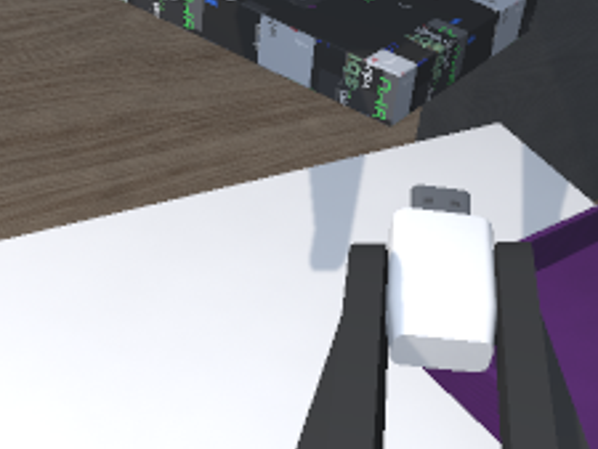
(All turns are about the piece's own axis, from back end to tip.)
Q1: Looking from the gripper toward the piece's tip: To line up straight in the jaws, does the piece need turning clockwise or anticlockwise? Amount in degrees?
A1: 10° anticlockwise
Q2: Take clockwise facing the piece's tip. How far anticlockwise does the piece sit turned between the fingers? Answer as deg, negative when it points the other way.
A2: 10
